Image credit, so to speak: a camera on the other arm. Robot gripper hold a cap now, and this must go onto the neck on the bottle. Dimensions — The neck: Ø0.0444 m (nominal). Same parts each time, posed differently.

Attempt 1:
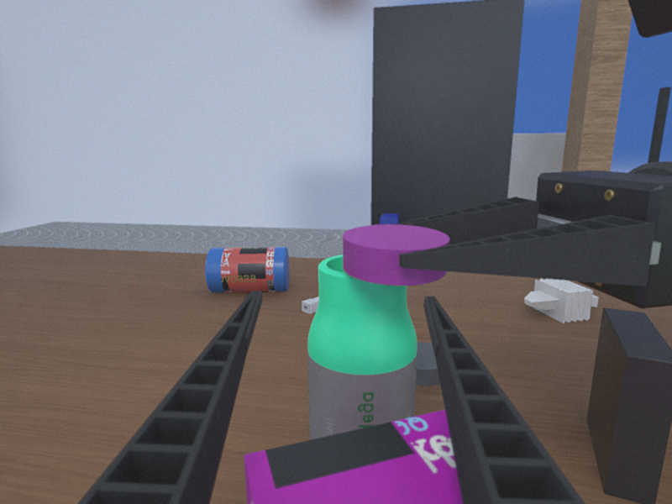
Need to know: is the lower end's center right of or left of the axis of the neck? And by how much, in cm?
Right, 1.51 cm
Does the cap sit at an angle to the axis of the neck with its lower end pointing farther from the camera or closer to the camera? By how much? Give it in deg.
Farther, 2°
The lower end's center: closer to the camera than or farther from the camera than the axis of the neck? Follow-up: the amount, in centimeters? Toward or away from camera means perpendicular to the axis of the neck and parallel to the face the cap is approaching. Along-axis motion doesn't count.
Closer, 1.32 cm
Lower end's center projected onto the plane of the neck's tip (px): (393, 272)

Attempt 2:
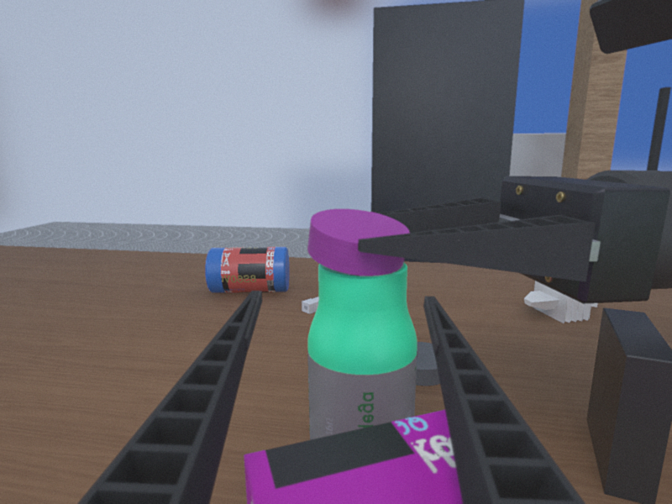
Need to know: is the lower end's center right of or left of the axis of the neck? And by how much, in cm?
Left, 0.35 cm
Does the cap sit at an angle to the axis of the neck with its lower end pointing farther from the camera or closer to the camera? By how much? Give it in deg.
Farther, 9°
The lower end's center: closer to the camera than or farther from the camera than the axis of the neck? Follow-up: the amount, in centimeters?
Closer, 0.06 cm
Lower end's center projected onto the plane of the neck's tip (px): (355, 264)
